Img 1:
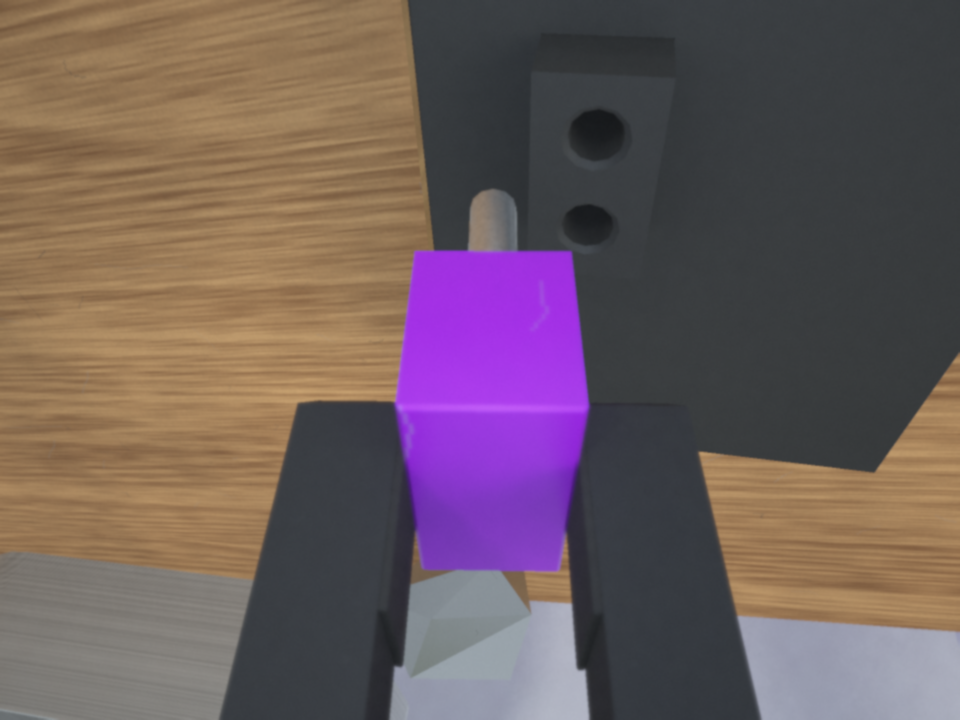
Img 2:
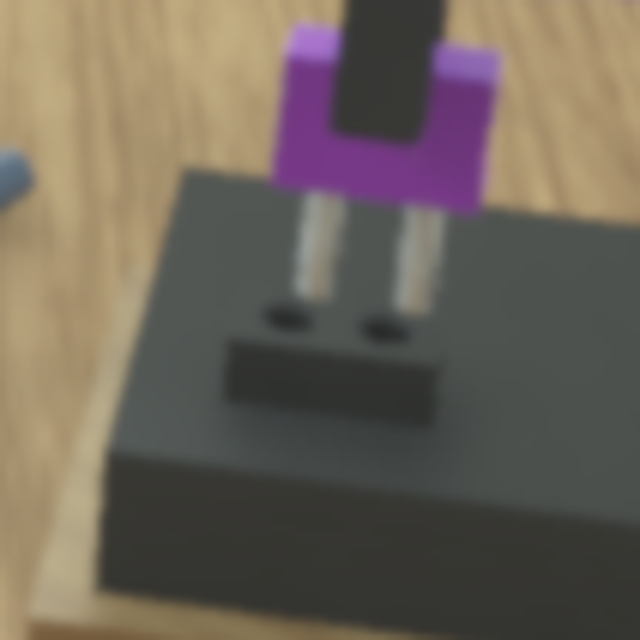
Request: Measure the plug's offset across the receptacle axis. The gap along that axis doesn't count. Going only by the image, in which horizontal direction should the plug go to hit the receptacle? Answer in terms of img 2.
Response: Leftward
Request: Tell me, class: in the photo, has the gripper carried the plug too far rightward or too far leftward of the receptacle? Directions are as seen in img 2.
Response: It has carried it too far rightward.
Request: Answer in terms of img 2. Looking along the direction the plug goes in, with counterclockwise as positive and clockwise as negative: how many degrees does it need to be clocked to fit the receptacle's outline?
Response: 2°
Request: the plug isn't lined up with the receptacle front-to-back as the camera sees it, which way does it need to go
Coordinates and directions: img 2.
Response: back, away from the camera
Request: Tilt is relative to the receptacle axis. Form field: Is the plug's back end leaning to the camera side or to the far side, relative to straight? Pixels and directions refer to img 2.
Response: The back end leans 9° to the far side.
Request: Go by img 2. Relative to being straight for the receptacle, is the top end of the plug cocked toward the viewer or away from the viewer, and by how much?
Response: Away from the viewer, 9°
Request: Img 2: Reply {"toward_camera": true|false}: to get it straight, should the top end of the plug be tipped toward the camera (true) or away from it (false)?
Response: {"toward_camera": true}
